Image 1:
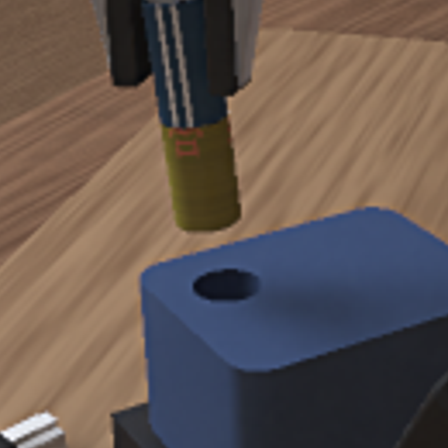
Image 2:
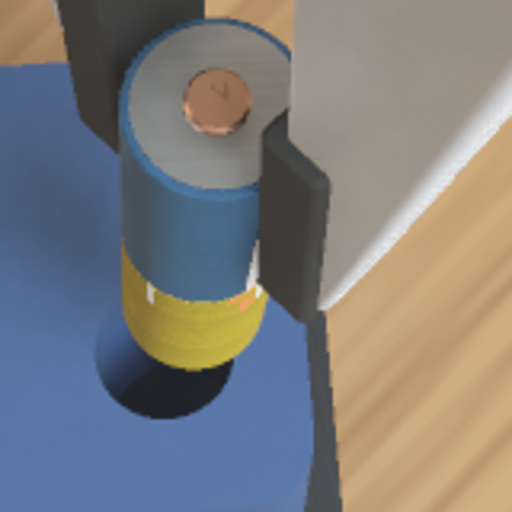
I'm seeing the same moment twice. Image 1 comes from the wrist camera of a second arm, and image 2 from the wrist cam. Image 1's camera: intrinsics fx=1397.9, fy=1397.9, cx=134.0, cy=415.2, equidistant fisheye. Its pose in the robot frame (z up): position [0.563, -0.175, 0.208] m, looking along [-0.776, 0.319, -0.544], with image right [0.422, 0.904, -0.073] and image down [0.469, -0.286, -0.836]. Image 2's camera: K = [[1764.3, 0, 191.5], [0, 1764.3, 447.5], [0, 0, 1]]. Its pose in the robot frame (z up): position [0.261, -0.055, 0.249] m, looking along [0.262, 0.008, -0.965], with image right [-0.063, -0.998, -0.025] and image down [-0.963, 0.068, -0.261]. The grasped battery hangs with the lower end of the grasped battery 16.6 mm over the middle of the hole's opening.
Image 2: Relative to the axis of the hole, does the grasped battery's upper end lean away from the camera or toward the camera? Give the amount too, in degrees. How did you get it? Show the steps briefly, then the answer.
If it were straight, the grasped battery would be seen about 20° from end-on
It's seen about 17° from end-on
Its upper end leans 20 - 17 = 3° toward the camera, so its tip points away from the camera
Final answer: Toward, 3°
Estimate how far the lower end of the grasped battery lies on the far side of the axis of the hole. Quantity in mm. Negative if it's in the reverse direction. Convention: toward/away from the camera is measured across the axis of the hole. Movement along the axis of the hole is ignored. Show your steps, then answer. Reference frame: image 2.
Image 2: tip at (193, 301), hole at (164, 352)
Image 1: tip at (208, 220), hole at (227, 285)
Let g be the gap along the axis, d the offset away from image 2's camera, and s the offset to the right in image 2
s ≈ 3.5 mm
In image 2 it looks 4.7 mm out along the axis: 0.31 g + 0.95 d - 0.03 s = 4.7
In image 1 it looks 14.0 mm out along the axis: 0.88 g - 0.41 d - 0.23 s = 14.0
Solving: g = 16.6 mm, d = -0.4 mm
Final answer: -0.4
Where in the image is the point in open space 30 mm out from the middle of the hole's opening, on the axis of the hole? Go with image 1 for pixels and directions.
(221, 158)
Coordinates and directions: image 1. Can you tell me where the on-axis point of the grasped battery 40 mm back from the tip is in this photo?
(183, 40)
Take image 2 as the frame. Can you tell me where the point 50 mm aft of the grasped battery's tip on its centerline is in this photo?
(216, 105)
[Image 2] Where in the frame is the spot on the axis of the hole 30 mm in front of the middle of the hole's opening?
(151, 251)
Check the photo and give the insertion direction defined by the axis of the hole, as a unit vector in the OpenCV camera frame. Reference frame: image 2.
[0.03, 0.26, 0.97]
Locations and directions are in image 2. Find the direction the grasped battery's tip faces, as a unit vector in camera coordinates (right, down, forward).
[-0.03, 0.20, 0.98]
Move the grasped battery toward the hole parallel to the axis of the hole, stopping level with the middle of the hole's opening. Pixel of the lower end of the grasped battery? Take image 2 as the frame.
(196, 352)
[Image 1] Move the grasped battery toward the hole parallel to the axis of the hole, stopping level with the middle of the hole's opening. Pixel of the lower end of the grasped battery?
(212, 288)
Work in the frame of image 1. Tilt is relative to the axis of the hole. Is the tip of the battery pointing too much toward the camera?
Yes
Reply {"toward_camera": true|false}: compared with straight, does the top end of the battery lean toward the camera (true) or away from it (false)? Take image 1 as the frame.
{"toward_camera": false}
